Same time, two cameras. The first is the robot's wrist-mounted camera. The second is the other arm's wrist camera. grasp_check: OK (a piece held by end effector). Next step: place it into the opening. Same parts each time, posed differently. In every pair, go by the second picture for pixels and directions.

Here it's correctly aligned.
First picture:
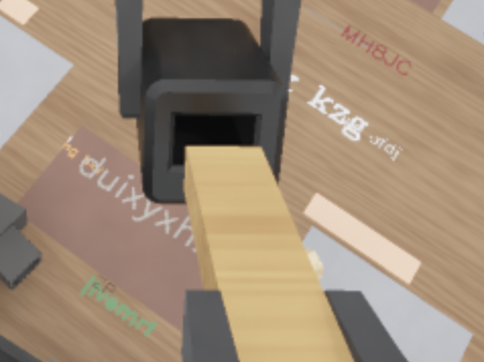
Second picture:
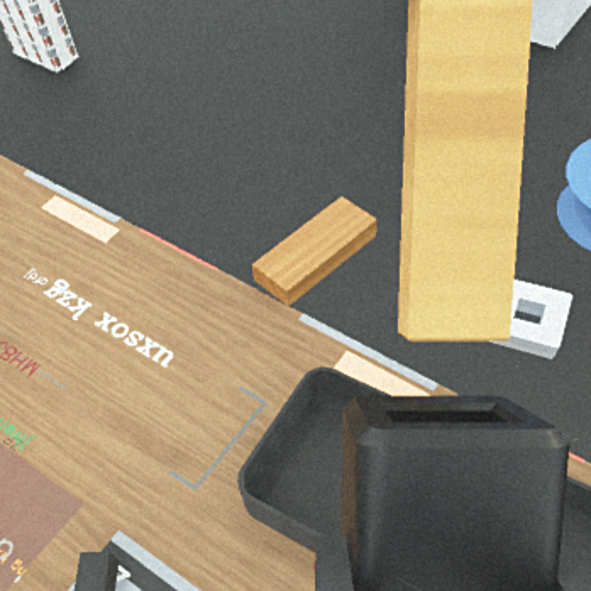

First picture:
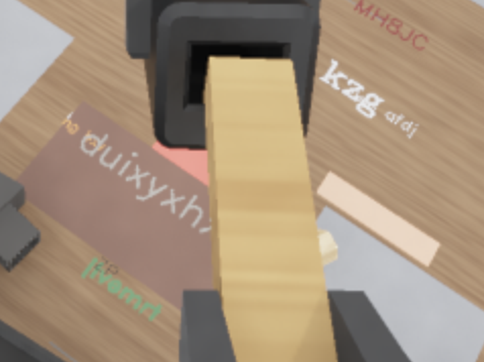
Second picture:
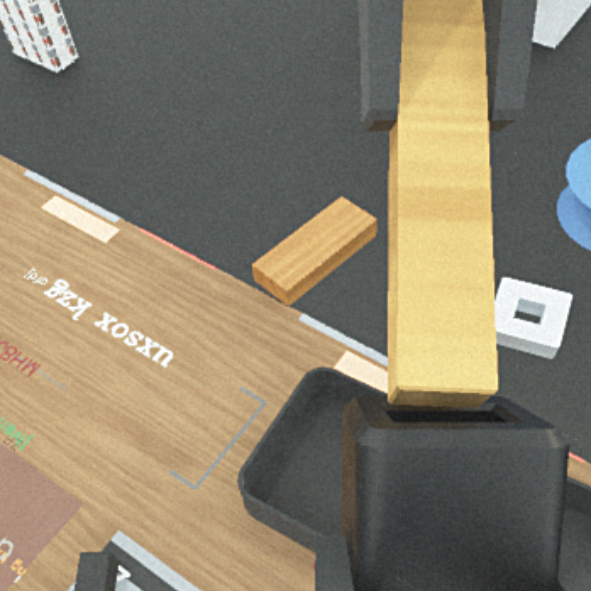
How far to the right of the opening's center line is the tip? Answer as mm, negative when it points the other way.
-1.2
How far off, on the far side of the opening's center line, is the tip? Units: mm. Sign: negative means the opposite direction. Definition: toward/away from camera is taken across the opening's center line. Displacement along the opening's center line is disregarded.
-1.7
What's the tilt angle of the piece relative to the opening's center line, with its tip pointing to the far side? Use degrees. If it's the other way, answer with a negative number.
-25.8
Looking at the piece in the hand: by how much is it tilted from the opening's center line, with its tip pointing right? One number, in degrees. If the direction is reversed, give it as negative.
+3.4
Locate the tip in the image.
[440, 399]
